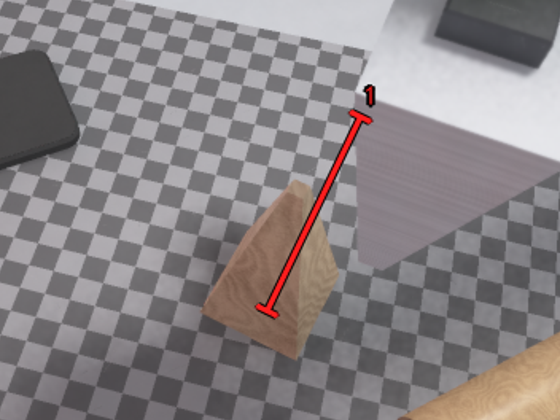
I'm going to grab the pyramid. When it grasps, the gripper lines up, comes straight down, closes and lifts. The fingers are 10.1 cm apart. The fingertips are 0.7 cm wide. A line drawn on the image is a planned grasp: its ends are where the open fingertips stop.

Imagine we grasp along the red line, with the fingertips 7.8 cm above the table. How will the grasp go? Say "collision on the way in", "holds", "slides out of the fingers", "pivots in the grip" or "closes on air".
holds
